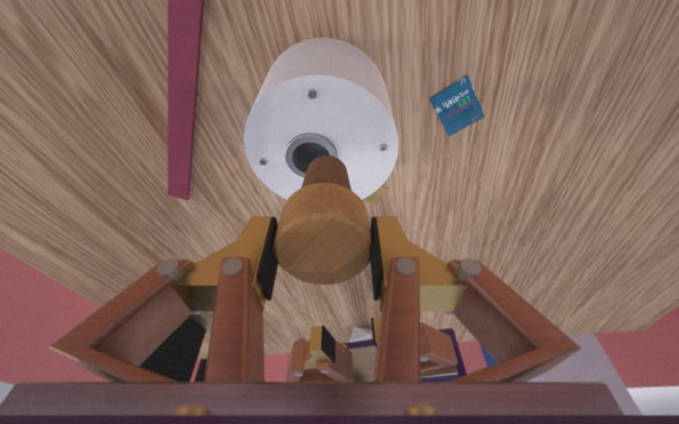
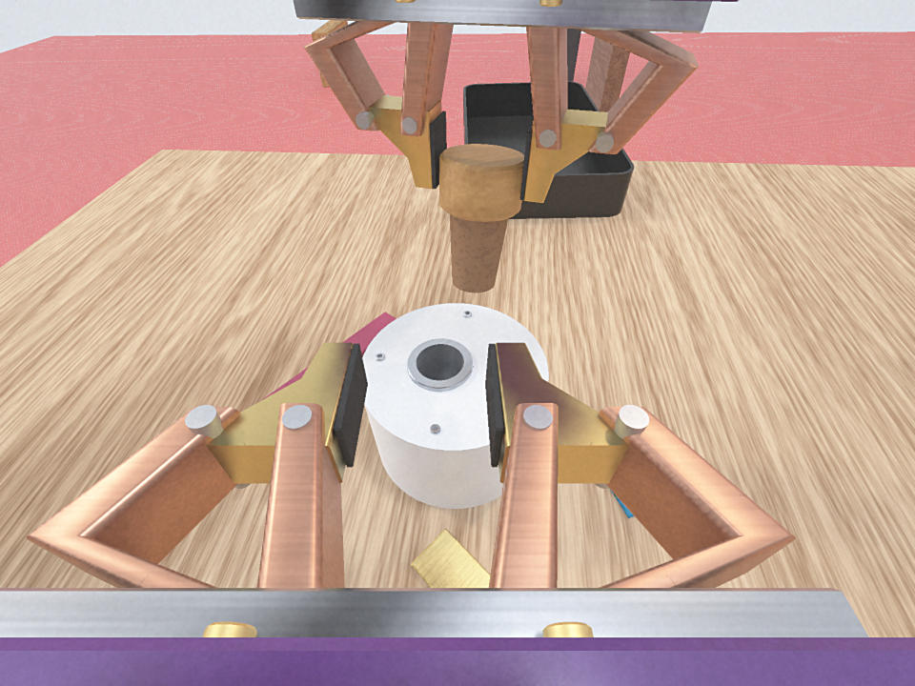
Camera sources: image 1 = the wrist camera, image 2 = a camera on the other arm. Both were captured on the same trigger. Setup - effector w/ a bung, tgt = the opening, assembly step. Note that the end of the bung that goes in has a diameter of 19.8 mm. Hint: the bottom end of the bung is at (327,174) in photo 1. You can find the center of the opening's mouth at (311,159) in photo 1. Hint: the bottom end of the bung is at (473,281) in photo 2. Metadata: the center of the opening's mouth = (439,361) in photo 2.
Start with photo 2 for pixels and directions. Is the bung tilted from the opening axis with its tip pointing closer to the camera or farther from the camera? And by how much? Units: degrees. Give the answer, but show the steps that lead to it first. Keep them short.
If it were straight, the bung would be seen about 51° from end-on
It's seen about 60° from end-on
Its back end leans 60 - 51 = 9° farther from the camera, so its tip points closer to the camera
Final answer: closer, 9 degrees
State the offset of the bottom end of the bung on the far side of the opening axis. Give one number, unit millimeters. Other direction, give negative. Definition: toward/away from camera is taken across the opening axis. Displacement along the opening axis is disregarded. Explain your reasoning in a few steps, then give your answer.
Photo 2: tip at (473,281), opening at (439,361)
Photo 1: tip at (327,174), opening at (311,159)
Let g be the gap along the axis, d the offset away from photo 2's camera, and s the offset to the right in photo 2
s ≈ 14.2 mm
In photo 2 it looks 29.7 mm out along the axis: 0.65 g + 0.76 d - 0.05 s = 29.7
In photo 1 it looks 5.0 mm out along the axis: 0.58 g - 0.72 d - 0.38 s = 5.0
Solving: g = 32.8 mm, d = 12.0 mm
Final answer: +12.0
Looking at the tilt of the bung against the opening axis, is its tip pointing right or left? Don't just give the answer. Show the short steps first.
Tip at (473,281)
30 mm back along its center line: (479,204)
If it were straight, that would be at (474,210)
The difference has a component of 5.8 px right
At about 2.99 px/mm, that's 5.8 / 2.99 = 1.9 mm
Its back end leans asin(1.9 / 30) = 4° that way, so its tip points left
Final answer: left
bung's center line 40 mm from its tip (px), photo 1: (324,240)
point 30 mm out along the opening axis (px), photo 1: (306,198)
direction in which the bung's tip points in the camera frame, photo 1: [-0.02, -0.61, 0.79]
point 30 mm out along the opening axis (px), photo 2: (436,308)
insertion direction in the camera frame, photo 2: [0.03, 0.68, 0.73]
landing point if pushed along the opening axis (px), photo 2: (472,340)
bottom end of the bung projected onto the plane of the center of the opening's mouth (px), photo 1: (329,131)
